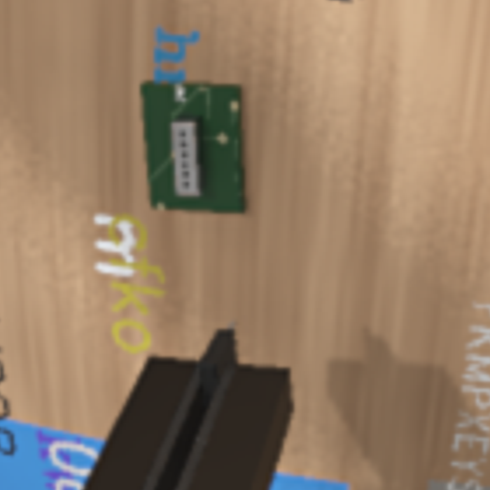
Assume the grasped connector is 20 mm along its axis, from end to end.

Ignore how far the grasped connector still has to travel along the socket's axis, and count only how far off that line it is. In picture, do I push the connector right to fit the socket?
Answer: No

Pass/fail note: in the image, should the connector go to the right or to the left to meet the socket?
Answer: To the left

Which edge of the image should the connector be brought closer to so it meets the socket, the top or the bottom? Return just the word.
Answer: top

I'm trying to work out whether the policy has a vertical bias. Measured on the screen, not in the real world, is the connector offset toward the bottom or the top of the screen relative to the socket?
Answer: Bottom
